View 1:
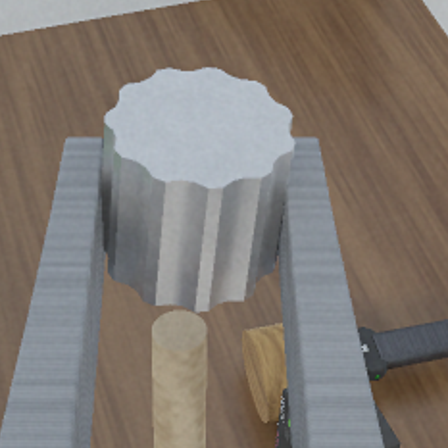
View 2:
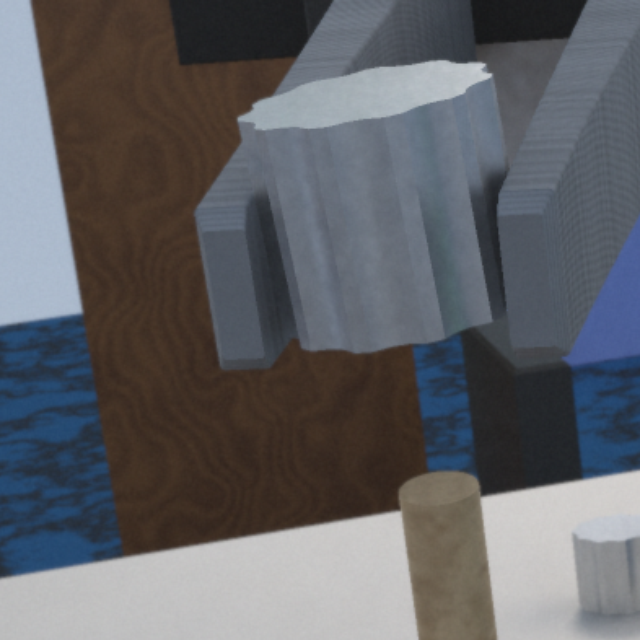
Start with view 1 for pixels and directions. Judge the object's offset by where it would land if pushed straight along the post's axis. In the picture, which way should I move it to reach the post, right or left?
left
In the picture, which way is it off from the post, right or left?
right
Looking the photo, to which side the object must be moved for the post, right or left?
Left
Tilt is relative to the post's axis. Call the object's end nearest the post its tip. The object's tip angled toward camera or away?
away
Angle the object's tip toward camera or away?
toward
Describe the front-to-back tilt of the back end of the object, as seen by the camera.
Leaning toward the camera
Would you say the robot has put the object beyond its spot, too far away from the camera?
No
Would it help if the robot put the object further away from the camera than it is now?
Yes
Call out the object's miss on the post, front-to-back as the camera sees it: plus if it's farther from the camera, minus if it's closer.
-1.9 mm
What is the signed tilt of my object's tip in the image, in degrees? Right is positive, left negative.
-4°
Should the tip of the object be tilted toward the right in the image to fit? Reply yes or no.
yes
